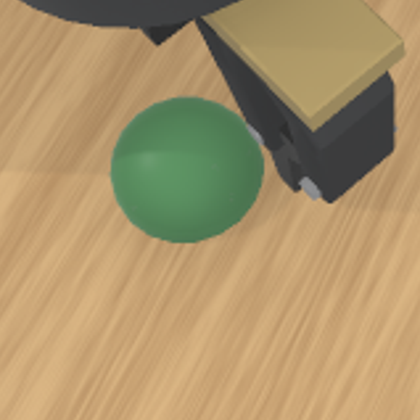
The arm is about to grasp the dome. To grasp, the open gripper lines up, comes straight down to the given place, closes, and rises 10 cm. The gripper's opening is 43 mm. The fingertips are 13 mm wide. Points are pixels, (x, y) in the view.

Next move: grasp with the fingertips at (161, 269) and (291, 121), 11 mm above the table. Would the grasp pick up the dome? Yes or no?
No
